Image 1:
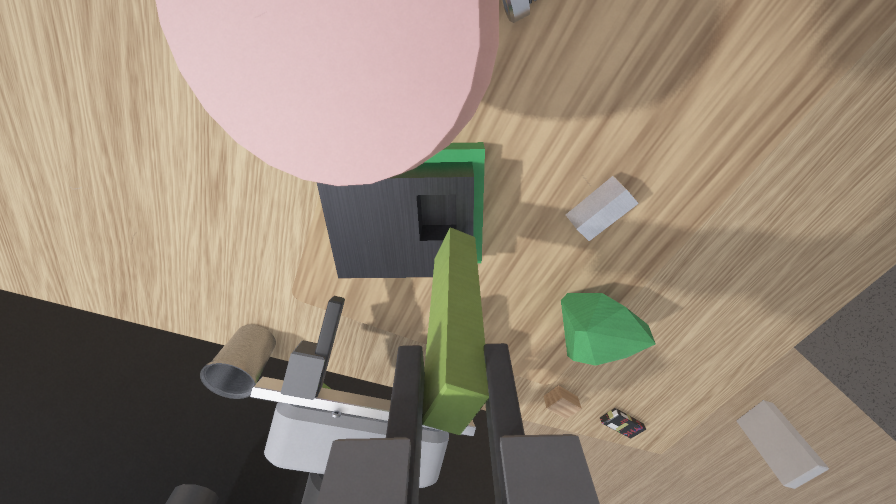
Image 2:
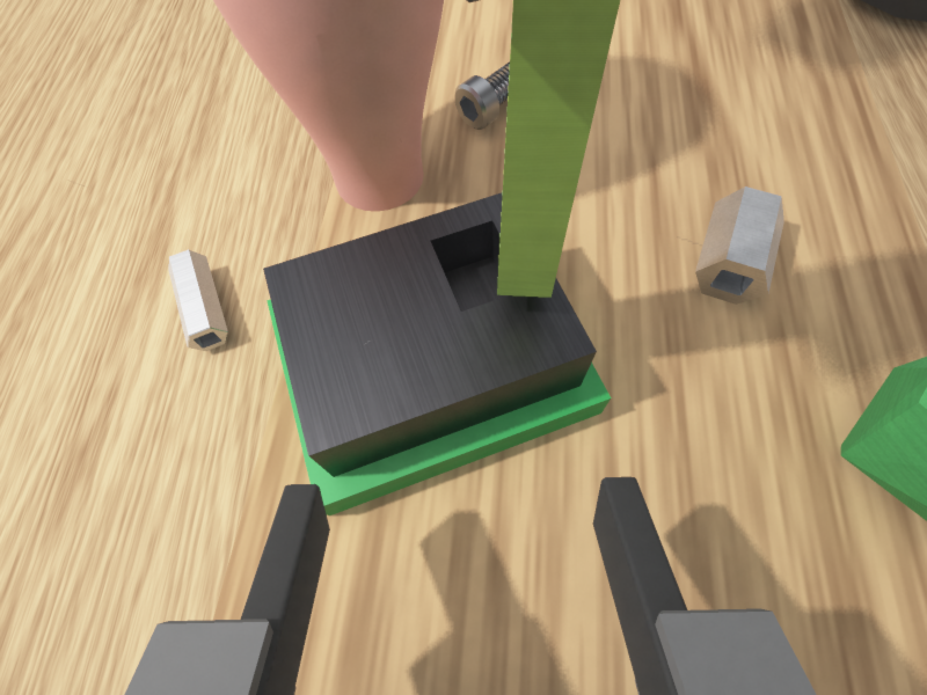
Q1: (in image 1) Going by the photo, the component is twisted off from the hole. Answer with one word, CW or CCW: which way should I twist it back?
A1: CCW

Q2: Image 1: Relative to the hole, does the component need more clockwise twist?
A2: No.

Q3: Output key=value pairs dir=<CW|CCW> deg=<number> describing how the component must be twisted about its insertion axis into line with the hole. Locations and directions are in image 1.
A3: dir=CCW deg=25

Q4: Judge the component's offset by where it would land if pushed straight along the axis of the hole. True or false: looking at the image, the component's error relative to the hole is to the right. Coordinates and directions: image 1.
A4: True

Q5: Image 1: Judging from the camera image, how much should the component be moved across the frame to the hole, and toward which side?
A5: 9 mm toward the left

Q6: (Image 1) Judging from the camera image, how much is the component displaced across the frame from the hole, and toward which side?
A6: 9 mm toward the right

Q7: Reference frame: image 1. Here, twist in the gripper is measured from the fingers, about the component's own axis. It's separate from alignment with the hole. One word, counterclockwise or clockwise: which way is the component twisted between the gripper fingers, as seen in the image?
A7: clockwise

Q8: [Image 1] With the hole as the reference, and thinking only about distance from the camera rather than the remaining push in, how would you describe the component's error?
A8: Further from the camera than the target

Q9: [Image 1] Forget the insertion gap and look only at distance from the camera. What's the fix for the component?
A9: Move it toward the camera.
